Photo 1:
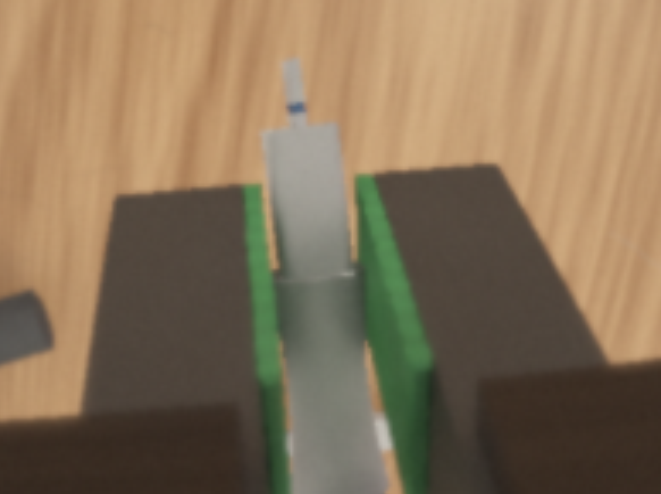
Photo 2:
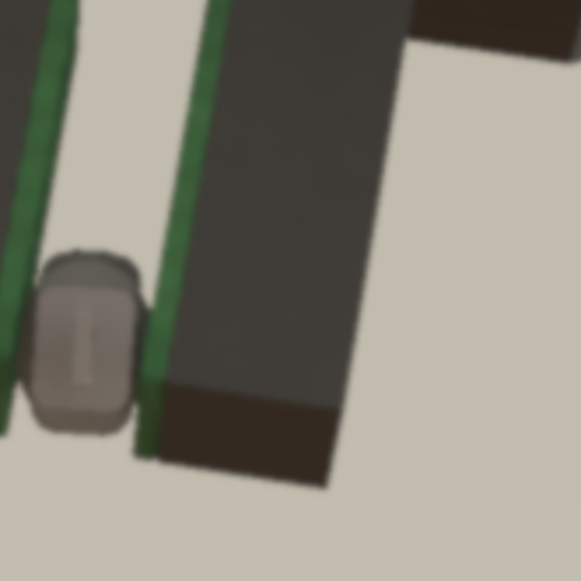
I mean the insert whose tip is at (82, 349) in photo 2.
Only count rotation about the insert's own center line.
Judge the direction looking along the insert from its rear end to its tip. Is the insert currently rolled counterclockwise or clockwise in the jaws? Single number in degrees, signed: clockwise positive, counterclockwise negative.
+5

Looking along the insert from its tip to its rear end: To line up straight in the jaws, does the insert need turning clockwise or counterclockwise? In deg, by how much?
Clockwise, 5 deg

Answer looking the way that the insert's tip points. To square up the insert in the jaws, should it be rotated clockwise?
No
